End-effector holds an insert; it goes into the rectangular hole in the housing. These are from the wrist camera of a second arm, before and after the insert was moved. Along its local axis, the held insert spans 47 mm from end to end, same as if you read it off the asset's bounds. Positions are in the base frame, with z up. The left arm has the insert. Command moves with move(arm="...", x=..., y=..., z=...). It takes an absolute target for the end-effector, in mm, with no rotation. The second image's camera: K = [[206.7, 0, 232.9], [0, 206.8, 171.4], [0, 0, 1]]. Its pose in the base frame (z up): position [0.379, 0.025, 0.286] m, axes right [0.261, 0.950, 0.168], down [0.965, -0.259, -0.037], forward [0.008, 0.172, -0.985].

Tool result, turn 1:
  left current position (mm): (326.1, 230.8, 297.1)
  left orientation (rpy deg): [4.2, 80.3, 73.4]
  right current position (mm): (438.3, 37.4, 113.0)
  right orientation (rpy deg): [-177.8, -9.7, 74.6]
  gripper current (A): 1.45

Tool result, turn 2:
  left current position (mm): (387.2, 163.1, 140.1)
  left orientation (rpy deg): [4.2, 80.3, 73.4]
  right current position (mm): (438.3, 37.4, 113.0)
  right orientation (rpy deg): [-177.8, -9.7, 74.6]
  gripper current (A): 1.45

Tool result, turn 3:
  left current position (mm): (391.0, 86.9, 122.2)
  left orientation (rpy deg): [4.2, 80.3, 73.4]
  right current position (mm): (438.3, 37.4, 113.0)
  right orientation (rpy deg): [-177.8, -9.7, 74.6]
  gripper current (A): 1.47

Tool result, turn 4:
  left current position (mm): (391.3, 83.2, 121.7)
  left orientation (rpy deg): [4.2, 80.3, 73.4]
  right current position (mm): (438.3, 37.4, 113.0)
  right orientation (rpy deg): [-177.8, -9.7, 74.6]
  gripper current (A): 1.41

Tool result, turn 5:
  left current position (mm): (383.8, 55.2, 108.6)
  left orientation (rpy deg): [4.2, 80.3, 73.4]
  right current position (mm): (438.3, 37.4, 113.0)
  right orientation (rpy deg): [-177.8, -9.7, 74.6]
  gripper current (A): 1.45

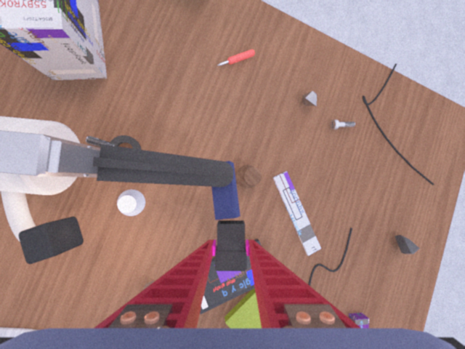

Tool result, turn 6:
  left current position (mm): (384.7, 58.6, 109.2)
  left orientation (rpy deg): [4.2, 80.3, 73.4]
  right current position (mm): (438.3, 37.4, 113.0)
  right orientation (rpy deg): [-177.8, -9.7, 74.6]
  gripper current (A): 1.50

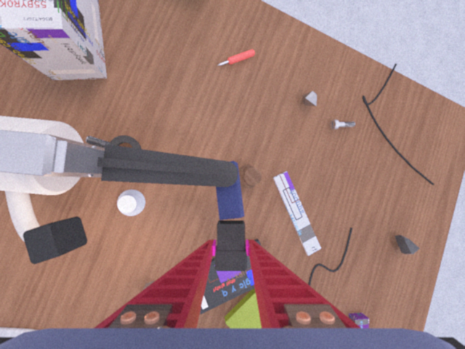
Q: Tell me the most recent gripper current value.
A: 1.50 A
